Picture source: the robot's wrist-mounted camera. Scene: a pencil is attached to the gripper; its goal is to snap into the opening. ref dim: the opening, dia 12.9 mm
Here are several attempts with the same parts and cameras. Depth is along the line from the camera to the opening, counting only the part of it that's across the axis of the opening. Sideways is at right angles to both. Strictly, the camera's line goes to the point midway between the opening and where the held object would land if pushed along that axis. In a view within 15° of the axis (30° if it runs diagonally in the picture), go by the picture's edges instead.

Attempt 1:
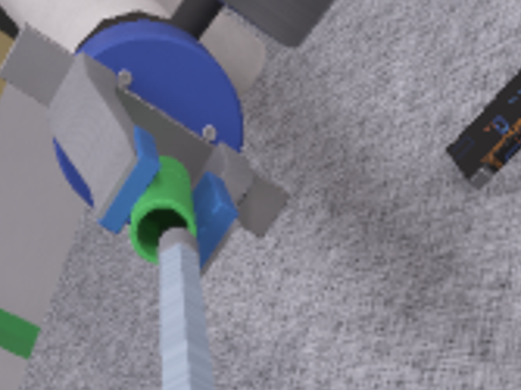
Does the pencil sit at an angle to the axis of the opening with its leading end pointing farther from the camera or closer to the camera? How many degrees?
0°
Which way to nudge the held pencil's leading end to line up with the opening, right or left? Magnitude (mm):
left, 3.4 mm
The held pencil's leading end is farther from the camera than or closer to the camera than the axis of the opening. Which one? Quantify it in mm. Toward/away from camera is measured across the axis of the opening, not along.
0.0 mm
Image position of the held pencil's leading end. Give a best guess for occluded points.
(178, 245)
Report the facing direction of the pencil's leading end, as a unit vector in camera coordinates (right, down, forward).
[-0.05, -0.41, 0.91]

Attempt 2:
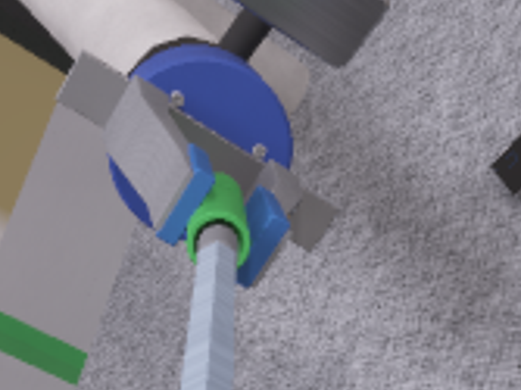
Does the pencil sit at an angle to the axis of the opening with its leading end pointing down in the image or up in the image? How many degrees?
up, 2°
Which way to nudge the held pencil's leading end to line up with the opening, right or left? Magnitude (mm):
right, 0.4 mm
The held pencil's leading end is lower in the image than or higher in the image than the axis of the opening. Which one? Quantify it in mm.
higher, 5.1 mm
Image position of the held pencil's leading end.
(218, 243)
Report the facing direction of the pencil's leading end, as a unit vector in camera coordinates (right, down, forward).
[0.03, -0.42, 0.91]

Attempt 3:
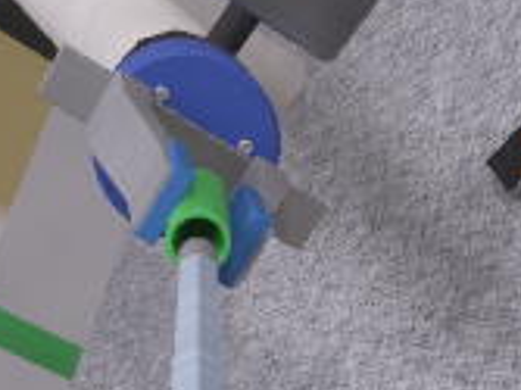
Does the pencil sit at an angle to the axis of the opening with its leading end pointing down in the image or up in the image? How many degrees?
0°
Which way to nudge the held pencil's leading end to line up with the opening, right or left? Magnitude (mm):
0.0 mm
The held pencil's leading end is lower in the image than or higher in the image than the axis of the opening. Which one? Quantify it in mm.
0.0 mm
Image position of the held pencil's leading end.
(198, 256)
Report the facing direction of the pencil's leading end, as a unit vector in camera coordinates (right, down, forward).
[-0.01, -0.39, 0.92]

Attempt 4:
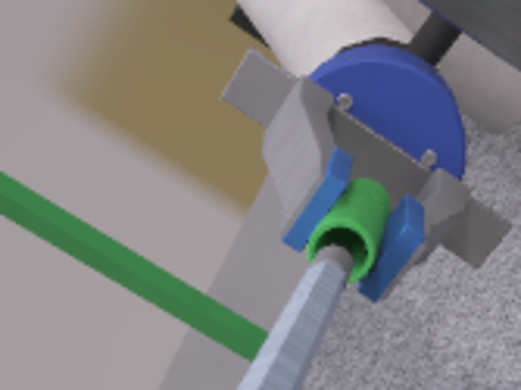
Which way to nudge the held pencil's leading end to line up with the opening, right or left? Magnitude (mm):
right, 0.3 mm
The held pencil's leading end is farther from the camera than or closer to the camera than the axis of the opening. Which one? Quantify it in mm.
closer, 0.1 mm
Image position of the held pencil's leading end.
(334, 263)
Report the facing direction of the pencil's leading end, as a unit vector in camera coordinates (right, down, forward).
[0.25, -0.37, 0.89]

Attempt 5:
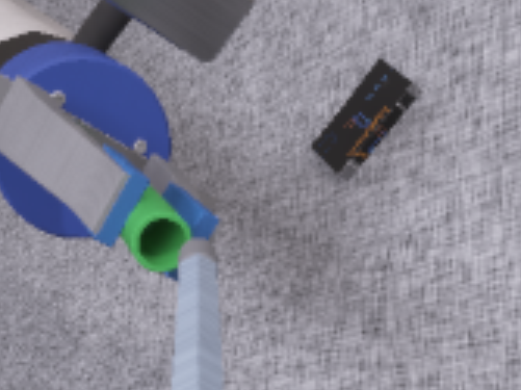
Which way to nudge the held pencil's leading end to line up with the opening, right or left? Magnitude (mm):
left, 2.2 mm
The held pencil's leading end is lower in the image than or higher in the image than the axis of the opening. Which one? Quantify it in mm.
higher, 4.5 mm
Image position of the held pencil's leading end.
(198, 256)
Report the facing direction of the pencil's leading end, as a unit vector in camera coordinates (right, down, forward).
[-0.01, -0.39, 0.92]

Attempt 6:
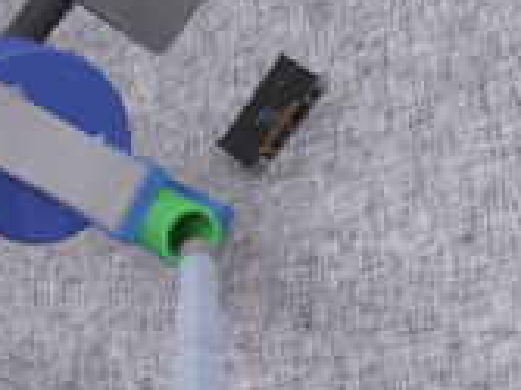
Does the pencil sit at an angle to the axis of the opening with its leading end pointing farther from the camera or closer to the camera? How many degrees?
farther, 22°
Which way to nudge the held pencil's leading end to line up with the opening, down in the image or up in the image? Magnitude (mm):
up, 3.0 mm
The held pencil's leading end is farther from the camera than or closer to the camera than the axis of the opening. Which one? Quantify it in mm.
closer, 3.2 mm
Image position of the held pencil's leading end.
(198, 256)
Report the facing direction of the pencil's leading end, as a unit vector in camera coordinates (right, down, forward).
[-0.01, -0.39, 0.92]

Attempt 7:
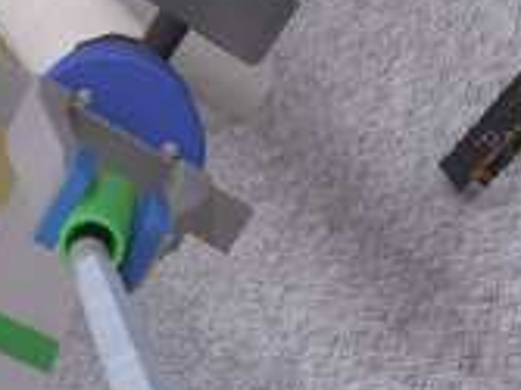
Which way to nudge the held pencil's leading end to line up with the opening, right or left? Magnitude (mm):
left, 0.1 mm
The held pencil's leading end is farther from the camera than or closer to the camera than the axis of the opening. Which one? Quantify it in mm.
closer, 2.2 mm
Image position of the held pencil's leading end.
(88, 256)
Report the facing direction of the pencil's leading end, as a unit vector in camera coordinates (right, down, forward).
[-0.22, -0.39, 0.89]

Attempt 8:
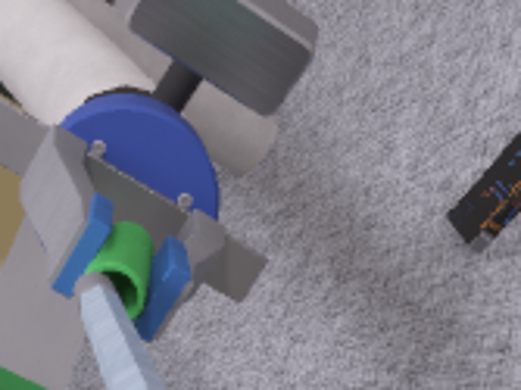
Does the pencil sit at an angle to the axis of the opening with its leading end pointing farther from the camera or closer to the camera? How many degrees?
farther, 5°
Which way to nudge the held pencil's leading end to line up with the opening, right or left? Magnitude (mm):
right, 4.5 mm
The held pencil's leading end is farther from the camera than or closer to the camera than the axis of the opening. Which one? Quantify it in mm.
closer, 1.6 mm
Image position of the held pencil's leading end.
(93, 290)
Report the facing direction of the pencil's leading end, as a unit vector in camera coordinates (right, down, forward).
[-0.21, -0.32, 0.92]
